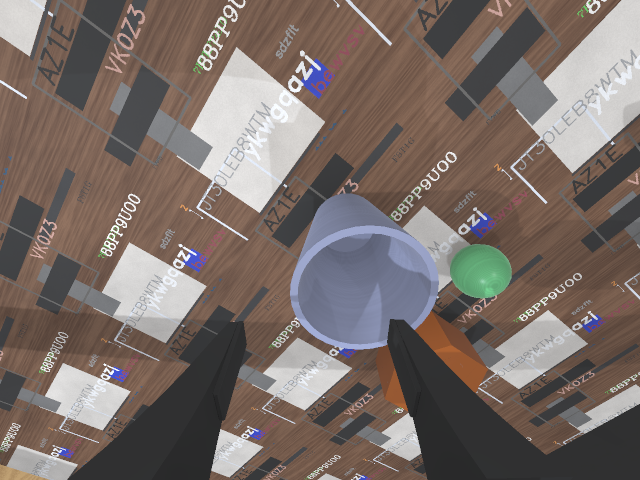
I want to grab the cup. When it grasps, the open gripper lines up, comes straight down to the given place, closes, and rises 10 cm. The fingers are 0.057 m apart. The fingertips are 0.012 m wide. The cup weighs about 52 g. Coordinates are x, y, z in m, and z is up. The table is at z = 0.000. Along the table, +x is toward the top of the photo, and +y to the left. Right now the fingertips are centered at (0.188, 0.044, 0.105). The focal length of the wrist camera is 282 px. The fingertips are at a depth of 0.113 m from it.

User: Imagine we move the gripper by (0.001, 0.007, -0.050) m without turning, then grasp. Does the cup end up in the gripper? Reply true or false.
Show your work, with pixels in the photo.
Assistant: Open fingertips: (252, 267) and (354, 266)
Their height above the table: 0.055 m
Way in: clear.
The fingers overlap it by 0.031 m from their tips.
Width at the pads: 0.008 m
Once gripped, the pads press on it about 10° from head-on.
Weight: about 52 g
Center of mass: (352, 250), 0.030 m horizontally from the middle of where it's gripped
The pads can hold that.
Answer: true
